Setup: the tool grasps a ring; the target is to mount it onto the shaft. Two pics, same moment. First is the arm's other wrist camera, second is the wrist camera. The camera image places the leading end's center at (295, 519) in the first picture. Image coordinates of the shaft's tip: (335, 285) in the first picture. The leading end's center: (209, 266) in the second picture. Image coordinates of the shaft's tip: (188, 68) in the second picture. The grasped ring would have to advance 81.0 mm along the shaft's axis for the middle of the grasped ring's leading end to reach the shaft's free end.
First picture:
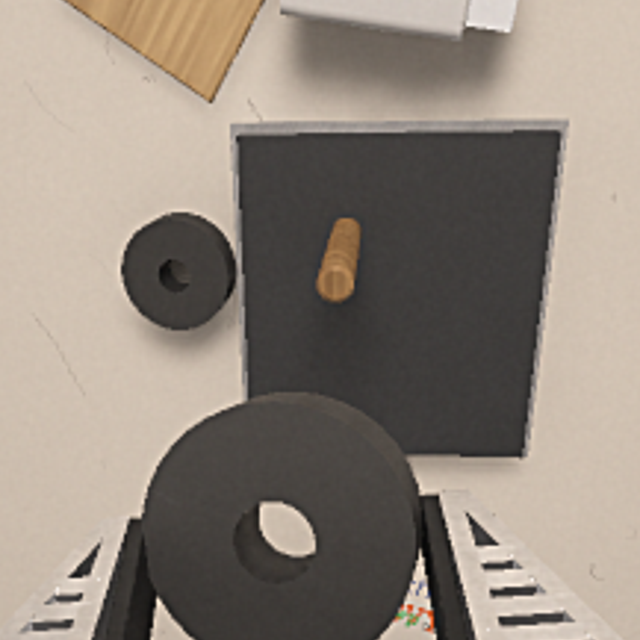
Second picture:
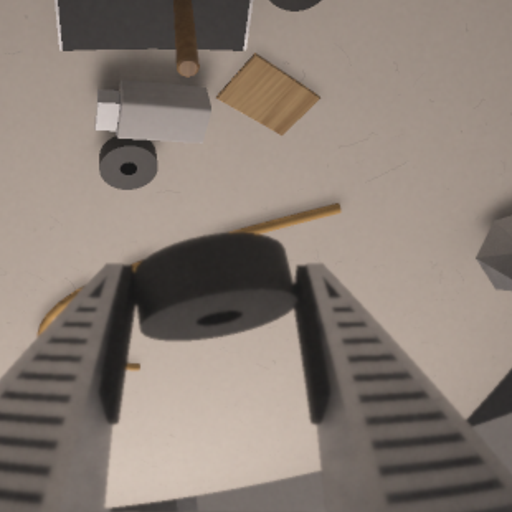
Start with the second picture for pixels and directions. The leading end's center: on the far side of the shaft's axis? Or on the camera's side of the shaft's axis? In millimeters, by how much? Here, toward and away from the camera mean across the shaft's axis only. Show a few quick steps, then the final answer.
The second picture: leading end at (209, 266), shaft at (188, 68)
The first picture: leading end at (295, 519), shaft at (335, 285)
Let g be the gap along the axis, d the offset away from the second picture's camera, and s the offset to the right in the second picture
s ≈ 0.7 mm
In the second picture it looks 36.2 mm out along the axis: 0.51 g + 0.86 d = 36.2
In the first picture it looks 25.8 mm out along the axis: 0.25 g - 0.91 d + 0.32 s = 25.8
Solving: g = 80.9 mm, d = -5.9 mm
Answer: camera's side, 5.9 mm

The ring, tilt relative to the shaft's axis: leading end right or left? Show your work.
Leading end at (209, 266)
10 mm back along its center line: (219, 317)
If it were straight, that would be at (213, 312)
The difference has a component of 5.0 px right
At about 5.64 px/mm, that's 5.0 / 5.64 = 0.9 mm
Its back end leans asin(0.9 / 10) = 5° that way, so its leading end points left
Answer: left

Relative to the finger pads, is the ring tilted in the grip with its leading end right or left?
left

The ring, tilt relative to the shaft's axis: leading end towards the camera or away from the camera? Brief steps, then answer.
If it were straight, the ring would be seen about 53° from end-on
It's seen about 69° from end-on
Its back end leans 69 - 53 = 16° away from the camera, so its leading end points towards the camera
Answer: towards
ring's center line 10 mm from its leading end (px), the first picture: (274, 542)
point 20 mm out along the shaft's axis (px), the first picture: (328, 314)
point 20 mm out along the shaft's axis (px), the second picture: (191, 104)
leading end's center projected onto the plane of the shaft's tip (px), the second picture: (189, 51)
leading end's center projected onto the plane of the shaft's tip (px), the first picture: (335, 317)

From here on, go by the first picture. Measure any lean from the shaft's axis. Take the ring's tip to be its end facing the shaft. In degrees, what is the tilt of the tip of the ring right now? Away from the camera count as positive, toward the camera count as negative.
+13°
